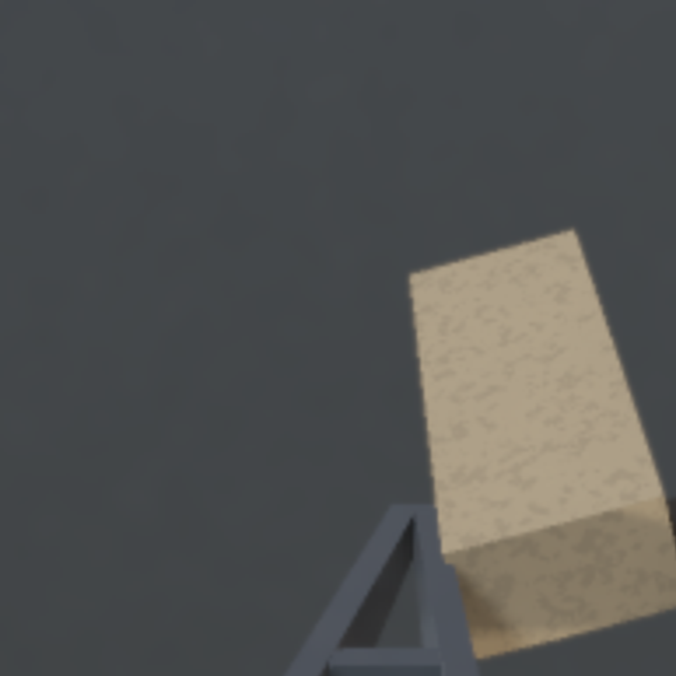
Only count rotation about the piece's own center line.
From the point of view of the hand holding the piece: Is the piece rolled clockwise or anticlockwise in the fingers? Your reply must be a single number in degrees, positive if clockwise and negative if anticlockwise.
-17

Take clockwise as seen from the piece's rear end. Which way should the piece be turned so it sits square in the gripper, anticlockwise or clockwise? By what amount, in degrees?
clockwise, 17°

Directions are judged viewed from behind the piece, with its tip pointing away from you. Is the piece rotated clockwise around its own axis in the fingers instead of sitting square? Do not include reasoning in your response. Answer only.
no
